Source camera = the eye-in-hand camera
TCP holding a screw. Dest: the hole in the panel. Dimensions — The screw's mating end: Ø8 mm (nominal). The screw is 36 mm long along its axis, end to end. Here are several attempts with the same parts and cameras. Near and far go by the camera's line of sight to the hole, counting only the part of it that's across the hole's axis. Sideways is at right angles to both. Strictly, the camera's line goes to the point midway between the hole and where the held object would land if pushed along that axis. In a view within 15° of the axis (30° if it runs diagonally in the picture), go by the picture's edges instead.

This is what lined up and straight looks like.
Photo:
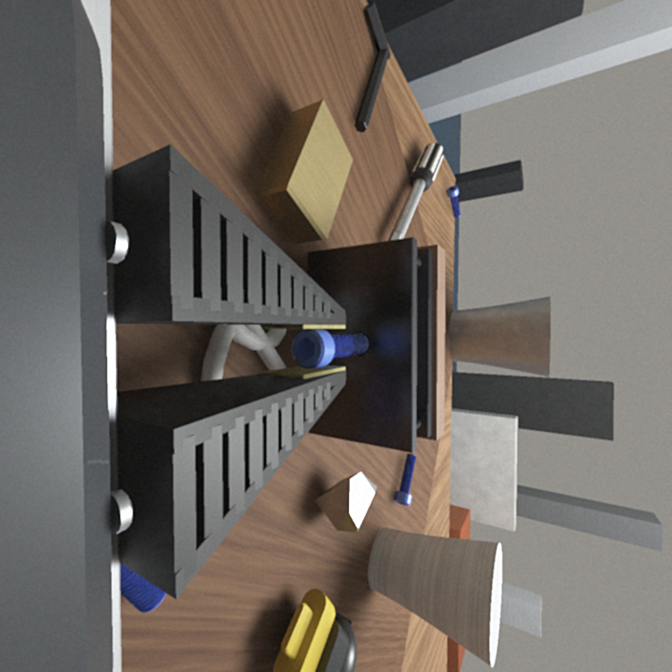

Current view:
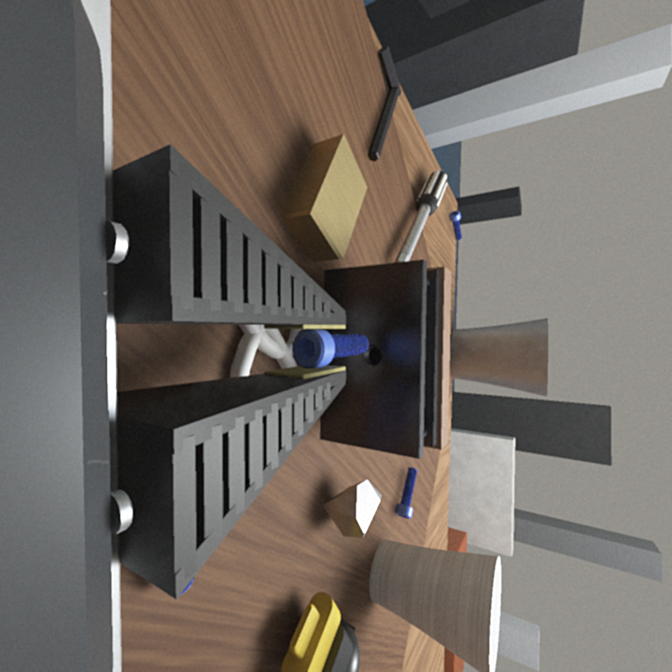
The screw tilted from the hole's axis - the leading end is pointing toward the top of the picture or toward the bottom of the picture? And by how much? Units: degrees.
Up, 3 degrees
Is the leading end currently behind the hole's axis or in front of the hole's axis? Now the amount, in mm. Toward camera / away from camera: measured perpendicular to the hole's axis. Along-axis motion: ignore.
In front, 0.3 mm
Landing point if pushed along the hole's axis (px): [372, 344]

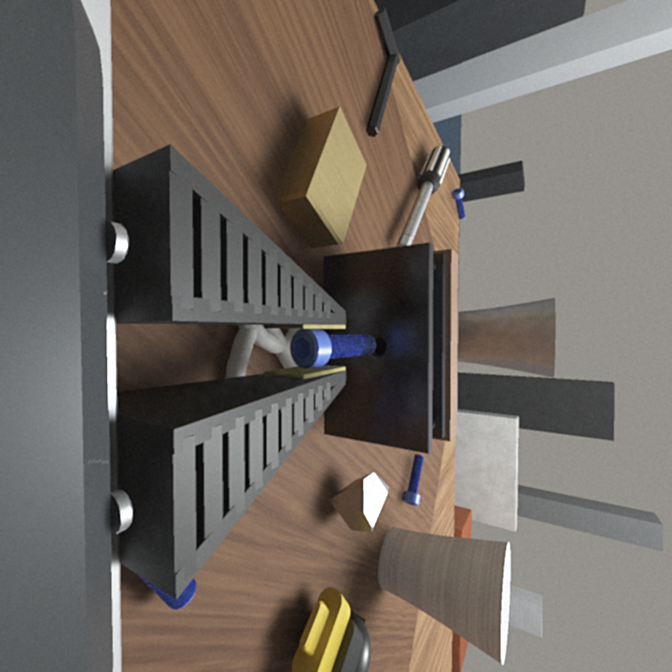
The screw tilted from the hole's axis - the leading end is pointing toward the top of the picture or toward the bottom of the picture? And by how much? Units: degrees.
Down, 1 degree
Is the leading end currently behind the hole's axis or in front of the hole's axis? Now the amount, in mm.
Behind, 0.9 mm
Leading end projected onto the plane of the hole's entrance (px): [374, 344]

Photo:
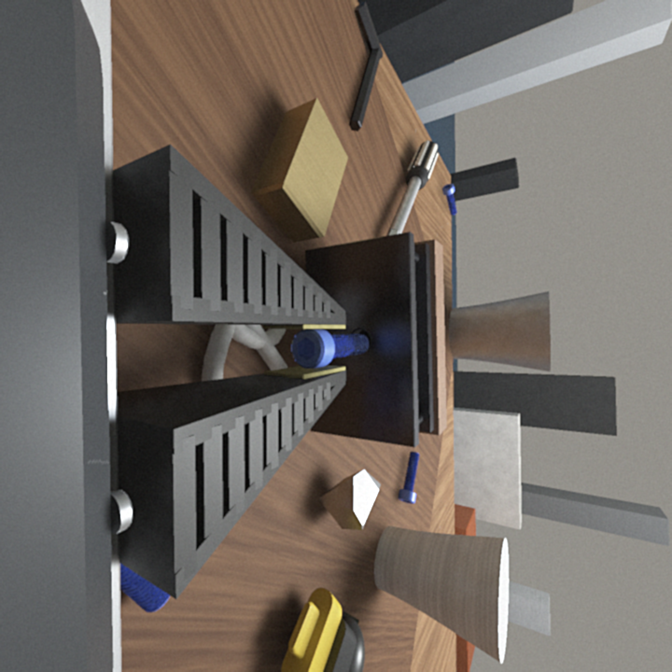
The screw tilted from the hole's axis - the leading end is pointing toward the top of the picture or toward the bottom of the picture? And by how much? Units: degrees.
0 degrees
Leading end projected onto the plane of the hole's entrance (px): [360, 343]

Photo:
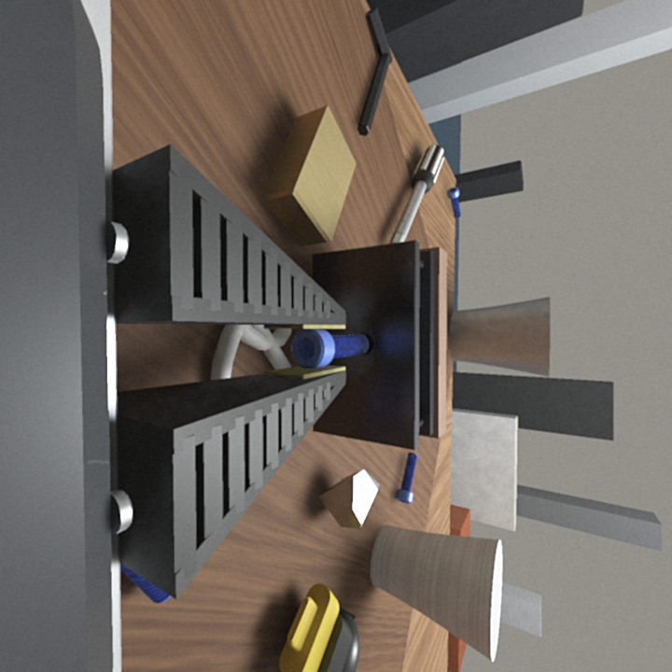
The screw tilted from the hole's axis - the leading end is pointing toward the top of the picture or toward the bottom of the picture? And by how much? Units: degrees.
0 degrees
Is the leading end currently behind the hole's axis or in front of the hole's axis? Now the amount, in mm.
In front, 0.1 mm
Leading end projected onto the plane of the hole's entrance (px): [364, 344]

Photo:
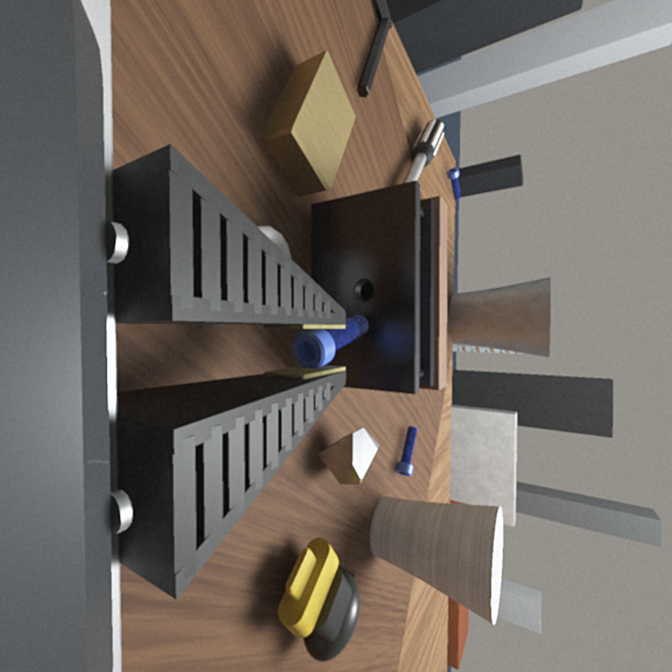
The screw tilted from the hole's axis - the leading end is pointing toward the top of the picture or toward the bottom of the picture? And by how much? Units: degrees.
Up, 13 degrees
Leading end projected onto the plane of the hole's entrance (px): [363, 325]

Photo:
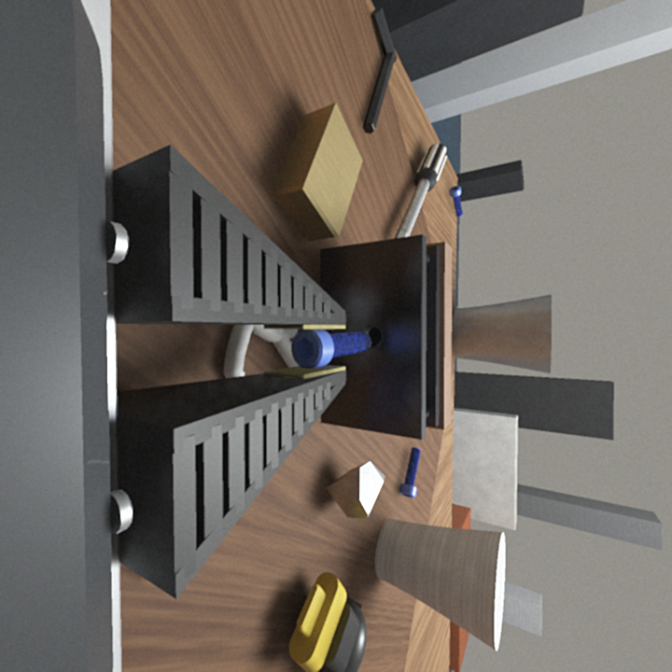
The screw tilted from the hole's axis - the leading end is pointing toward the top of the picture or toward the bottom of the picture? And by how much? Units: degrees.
Up, 1 degree
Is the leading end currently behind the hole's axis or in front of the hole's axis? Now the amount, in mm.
Behind, 0.3 mm
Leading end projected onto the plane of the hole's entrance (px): [371, 340]

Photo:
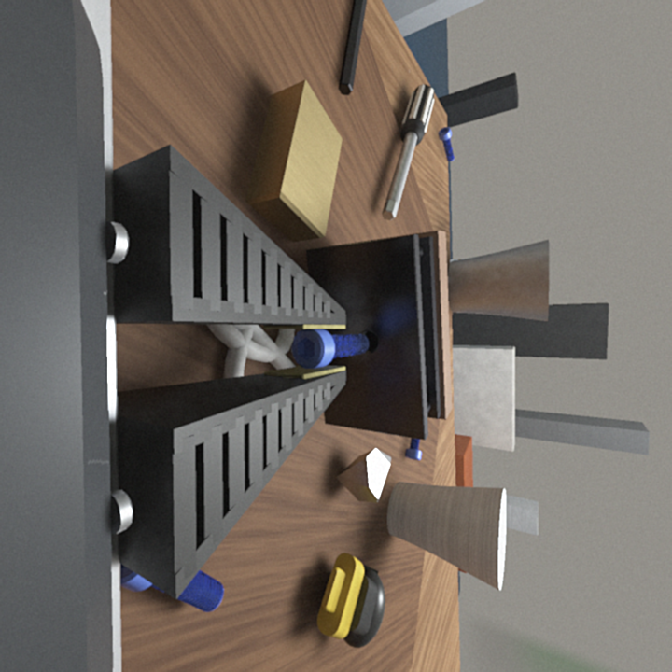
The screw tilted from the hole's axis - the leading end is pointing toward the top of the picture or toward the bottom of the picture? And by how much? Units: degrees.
Down, 10 degrees
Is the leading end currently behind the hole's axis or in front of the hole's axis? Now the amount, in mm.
Behind, 1.2 mm
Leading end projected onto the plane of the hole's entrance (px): [365, 341]
